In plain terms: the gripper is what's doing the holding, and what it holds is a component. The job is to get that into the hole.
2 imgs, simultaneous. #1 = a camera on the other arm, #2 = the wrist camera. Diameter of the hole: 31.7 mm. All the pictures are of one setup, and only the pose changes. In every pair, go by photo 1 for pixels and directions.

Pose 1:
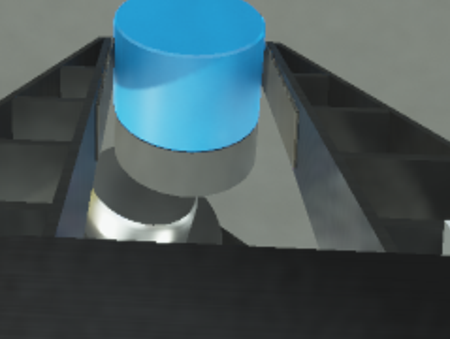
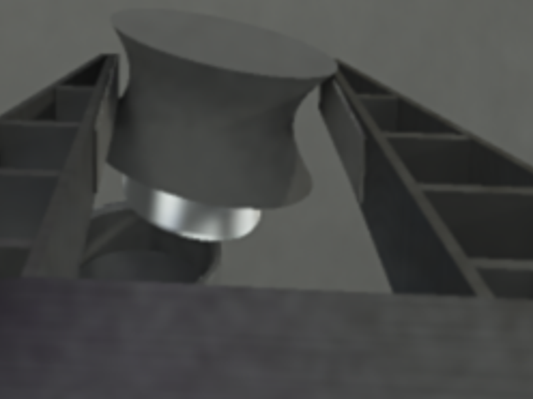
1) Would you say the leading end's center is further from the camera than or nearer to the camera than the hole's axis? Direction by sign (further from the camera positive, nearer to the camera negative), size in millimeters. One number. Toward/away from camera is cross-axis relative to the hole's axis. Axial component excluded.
-3.4
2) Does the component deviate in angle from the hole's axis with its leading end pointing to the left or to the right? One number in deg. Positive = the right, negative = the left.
12
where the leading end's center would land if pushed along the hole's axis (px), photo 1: [143, 153]

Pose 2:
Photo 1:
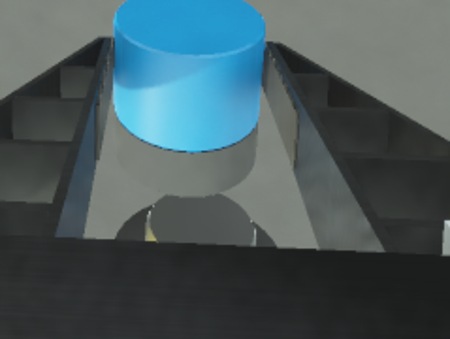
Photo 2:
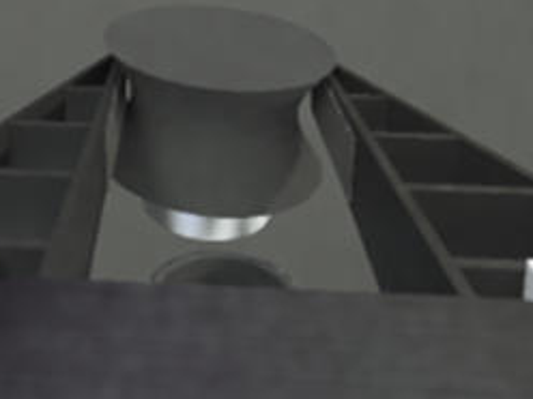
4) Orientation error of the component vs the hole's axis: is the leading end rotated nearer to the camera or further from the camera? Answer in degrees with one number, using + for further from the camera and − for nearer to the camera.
4
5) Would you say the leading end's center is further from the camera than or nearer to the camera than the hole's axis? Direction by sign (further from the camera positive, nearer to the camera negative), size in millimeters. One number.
0.8
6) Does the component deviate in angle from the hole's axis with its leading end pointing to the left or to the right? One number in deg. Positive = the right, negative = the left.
2
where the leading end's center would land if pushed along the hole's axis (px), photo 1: [205, 146]

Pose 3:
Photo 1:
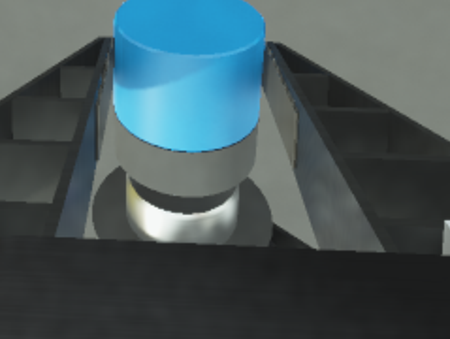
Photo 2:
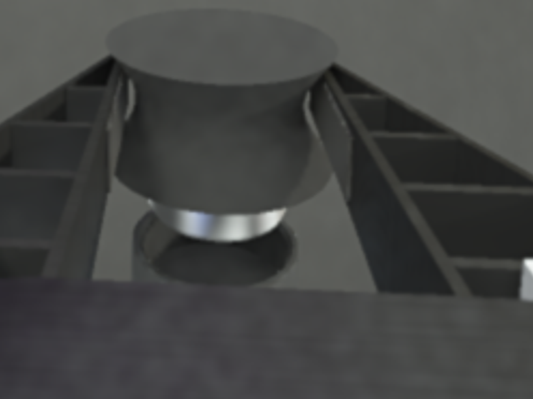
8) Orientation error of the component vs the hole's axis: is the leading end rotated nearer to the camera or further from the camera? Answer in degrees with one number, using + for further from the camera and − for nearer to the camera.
0
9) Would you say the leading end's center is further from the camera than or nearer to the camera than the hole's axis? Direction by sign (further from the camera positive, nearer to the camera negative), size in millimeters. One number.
-0.1
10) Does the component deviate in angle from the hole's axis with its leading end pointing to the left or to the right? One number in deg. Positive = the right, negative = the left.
0
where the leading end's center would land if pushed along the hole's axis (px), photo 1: [183, 146]
